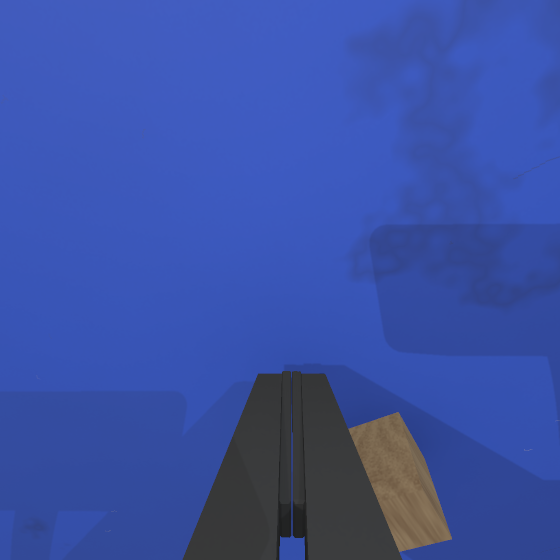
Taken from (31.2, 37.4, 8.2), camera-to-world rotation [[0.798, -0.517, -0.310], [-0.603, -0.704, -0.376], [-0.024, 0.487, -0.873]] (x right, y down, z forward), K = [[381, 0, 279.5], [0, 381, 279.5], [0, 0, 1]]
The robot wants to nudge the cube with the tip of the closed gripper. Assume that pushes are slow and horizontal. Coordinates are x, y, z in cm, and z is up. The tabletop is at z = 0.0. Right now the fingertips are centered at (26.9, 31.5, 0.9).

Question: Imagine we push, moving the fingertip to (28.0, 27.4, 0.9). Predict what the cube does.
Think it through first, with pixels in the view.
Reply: The push goes from (291, 387) to (408, 455).
In the view, it goes mostly right.
The center of mass is at (383, 484). Projected to the push's height, it's at (381, 474).
The push's line passes above the center of mass.
Pushing right, above the center of mass, turns it clockwise.
Answer: It slides, and turns clockwise by about 30° (seen from above).

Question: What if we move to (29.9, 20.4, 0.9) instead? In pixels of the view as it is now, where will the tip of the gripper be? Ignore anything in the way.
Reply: (554, 542)

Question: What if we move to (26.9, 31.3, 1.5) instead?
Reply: (298, 411)

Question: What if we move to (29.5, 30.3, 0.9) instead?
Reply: (405, 370)

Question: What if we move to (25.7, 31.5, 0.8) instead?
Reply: (256, 402)

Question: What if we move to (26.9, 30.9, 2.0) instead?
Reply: (306, 433)
